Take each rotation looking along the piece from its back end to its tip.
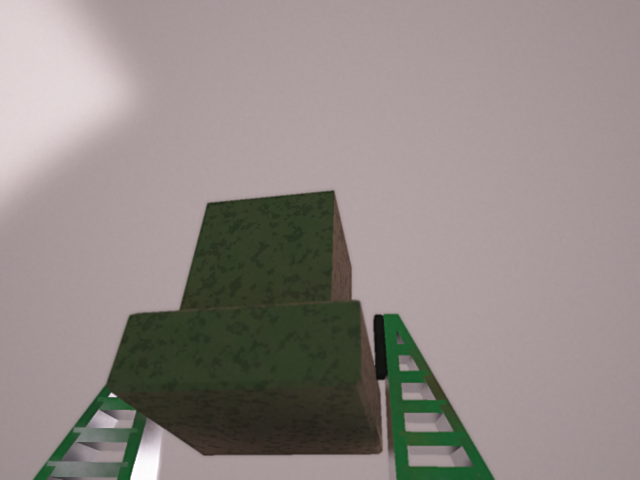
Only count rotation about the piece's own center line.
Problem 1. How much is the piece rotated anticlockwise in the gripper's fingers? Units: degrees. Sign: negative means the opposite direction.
9

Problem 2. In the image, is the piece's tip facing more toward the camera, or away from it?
away
